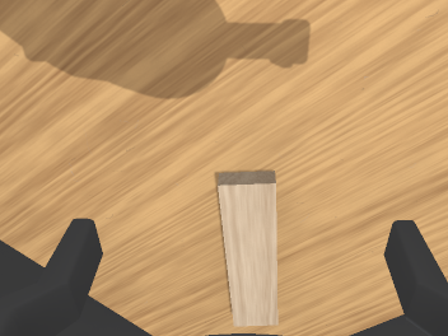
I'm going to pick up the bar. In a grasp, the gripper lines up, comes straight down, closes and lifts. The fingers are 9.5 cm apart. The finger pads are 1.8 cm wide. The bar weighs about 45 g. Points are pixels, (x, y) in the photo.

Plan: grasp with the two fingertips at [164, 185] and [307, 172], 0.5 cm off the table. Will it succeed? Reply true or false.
true
